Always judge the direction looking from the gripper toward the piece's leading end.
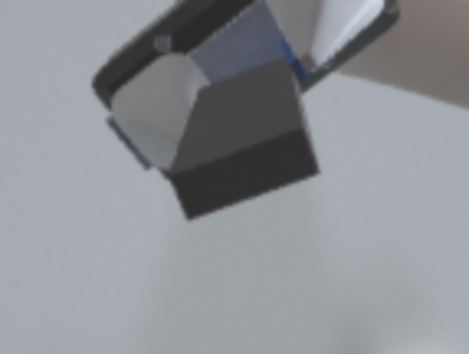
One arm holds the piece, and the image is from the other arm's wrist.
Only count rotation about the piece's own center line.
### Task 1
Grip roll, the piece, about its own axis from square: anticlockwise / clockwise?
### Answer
anticlockwise

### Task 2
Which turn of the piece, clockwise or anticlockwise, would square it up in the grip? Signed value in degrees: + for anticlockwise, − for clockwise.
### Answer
-17
